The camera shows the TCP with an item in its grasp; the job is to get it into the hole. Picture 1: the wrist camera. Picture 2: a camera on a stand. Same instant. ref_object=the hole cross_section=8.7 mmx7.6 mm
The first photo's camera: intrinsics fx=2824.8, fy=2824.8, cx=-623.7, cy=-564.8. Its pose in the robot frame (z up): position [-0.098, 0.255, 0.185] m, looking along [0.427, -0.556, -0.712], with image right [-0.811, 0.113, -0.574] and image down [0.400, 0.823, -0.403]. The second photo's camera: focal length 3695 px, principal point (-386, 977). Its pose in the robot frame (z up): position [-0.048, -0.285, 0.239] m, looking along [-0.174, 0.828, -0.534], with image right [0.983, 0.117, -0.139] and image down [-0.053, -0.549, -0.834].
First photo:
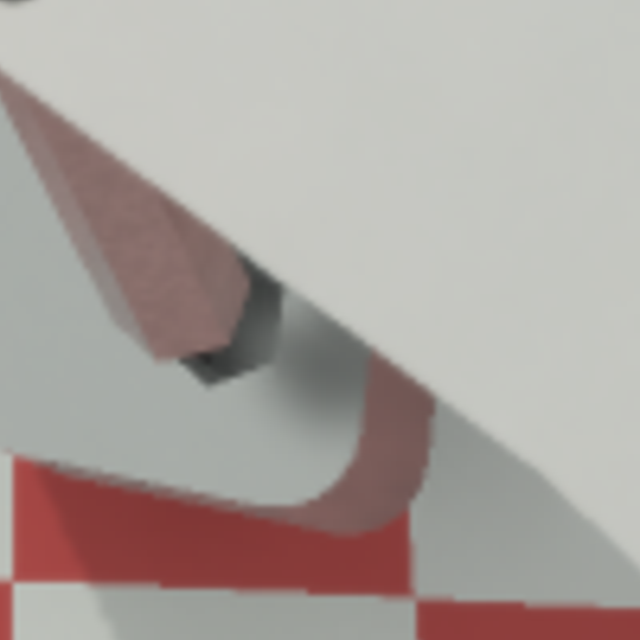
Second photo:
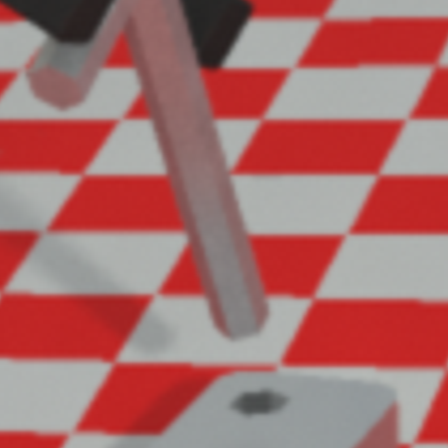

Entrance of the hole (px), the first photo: (218, 313)
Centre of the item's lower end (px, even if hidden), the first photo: (183, 308)
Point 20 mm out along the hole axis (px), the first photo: (87, 247)
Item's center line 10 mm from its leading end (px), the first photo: (130, 200)
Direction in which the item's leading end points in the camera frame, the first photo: [0.43, 0.75, 0.50]
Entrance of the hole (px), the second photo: (259, 402)
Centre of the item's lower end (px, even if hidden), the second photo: (243, 322)
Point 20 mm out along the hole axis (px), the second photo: (252, 272)
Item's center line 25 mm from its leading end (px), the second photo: (206, 199)
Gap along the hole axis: 11.5 mm
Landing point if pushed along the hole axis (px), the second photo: (247, 397)
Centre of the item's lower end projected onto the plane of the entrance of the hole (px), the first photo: (254, 343)

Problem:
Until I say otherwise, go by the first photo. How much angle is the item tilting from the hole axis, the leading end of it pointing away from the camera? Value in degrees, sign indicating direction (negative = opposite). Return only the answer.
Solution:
-8

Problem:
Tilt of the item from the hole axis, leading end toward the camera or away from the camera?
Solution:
Toward

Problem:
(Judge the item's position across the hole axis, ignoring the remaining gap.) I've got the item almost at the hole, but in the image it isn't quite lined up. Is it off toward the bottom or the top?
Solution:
bottom

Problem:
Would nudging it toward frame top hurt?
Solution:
No

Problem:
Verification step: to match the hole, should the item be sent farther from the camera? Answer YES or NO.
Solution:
YES

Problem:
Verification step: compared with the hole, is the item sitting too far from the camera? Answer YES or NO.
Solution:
NO

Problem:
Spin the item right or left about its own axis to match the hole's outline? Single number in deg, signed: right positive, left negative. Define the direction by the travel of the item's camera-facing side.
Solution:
+2

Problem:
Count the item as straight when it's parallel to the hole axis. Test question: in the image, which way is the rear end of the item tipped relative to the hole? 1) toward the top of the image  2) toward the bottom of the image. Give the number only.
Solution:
1

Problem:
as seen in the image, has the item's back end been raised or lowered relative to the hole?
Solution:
it's been raised.

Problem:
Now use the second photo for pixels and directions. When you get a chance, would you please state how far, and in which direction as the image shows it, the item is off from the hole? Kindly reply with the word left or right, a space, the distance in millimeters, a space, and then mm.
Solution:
left 1.7 mm

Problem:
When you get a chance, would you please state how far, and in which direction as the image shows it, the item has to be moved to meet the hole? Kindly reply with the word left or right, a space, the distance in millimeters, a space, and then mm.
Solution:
right 1.7 mm
